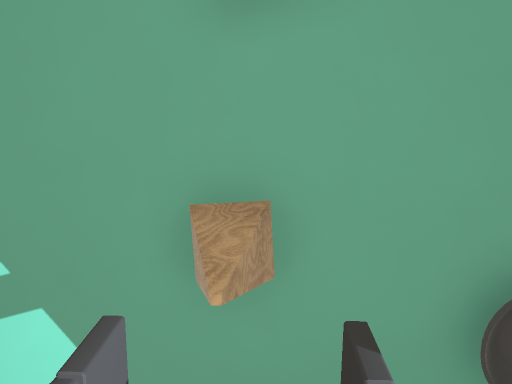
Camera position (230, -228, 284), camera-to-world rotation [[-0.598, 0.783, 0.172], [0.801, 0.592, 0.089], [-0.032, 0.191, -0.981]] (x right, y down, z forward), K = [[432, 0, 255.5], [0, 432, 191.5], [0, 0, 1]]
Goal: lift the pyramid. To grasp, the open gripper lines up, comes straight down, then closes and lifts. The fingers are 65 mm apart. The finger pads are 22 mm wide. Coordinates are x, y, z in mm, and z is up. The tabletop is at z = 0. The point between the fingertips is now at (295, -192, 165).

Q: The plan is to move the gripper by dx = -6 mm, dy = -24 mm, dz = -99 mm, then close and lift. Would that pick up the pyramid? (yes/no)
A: no
